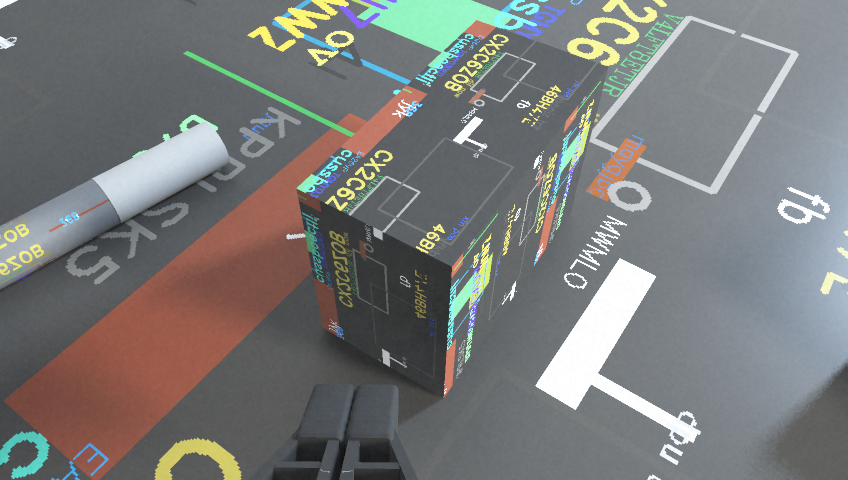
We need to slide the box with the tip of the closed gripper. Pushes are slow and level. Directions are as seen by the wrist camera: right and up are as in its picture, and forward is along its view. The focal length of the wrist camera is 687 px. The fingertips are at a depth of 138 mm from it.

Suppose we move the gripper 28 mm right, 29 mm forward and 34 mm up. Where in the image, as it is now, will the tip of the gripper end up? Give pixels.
(483, 253)

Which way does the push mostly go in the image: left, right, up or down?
up

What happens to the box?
It slides, and turns counterclockwise by about 15° (seen from above).
